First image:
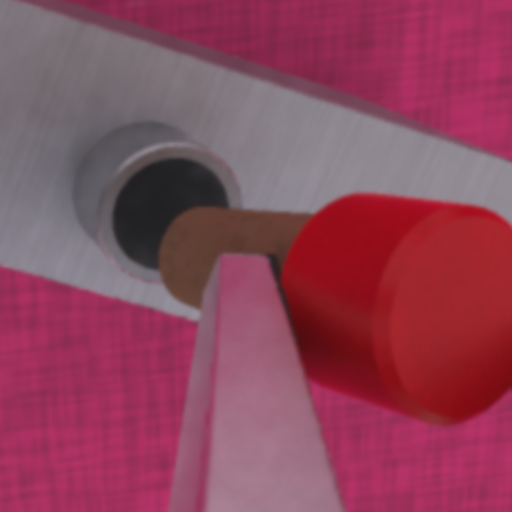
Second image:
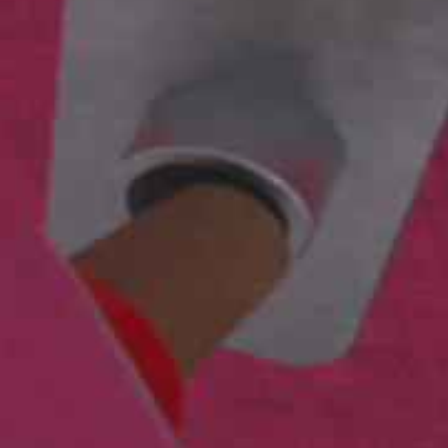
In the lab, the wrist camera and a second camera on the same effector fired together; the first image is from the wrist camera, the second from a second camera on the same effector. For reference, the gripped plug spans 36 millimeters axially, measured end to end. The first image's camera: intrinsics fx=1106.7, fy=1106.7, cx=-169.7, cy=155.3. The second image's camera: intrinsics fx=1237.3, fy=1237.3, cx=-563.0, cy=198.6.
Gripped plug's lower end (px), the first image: [200, 256]
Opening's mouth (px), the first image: [170, 215]
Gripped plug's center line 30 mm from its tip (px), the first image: [409, 304]
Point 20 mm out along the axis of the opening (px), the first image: [238, 275]
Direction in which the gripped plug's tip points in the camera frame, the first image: [-0.35, -0.07, 0.93]
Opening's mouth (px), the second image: [204, 215]
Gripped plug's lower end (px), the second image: [223, 239]
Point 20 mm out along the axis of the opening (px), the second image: [133, 362]
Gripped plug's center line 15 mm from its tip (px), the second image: [130, 312]
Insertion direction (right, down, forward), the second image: [0.59, -0.70, 0.40]
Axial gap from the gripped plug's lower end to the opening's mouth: 5.0 mm
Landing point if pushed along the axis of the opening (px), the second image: [240, 203]
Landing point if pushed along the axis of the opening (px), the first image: [184, 242]
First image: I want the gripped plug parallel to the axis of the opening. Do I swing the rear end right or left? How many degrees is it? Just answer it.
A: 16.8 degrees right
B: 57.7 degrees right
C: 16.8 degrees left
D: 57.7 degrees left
C
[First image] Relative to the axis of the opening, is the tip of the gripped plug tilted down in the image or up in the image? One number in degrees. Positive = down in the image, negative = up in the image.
+10.7
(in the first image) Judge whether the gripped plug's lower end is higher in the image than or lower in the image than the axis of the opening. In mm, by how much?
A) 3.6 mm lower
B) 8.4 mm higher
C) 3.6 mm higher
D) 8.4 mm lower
A
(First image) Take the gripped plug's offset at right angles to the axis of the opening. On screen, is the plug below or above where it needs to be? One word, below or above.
below
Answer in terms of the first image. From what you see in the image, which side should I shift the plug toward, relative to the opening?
The left
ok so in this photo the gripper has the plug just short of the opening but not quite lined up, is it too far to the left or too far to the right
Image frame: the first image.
too far to the right
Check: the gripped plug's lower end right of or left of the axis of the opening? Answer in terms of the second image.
Right
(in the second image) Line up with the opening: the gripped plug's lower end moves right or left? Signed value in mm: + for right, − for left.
-2.4
